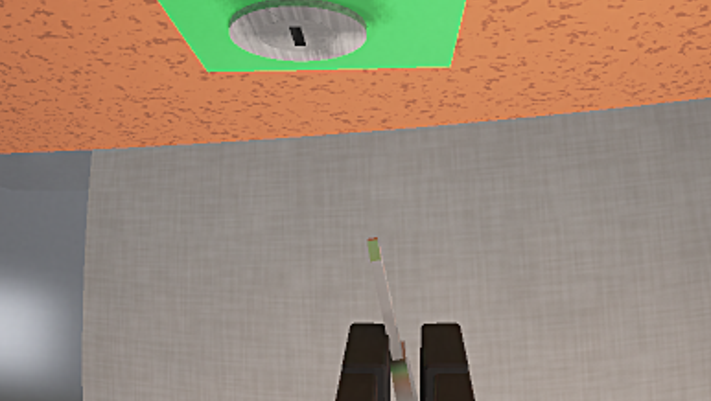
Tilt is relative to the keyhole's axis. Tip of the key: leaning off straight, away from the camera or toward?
Toward

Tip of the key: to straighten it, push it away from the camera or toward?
Away

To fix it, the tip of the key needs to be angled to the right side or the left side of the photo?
It needs to be angled to the right side.

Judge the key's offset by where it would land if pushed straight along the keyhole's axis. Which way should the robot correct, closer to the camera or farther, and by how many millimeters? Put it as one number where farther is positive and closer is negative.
-4.1 mm

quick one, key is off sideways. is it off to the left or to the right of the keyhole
to the right

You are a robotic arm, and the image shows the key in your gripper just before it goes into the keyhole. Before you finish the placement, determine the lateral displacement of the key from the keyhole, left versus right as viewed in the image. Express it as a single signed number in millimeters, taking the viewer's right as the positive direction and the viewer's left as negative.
+13.0 mm
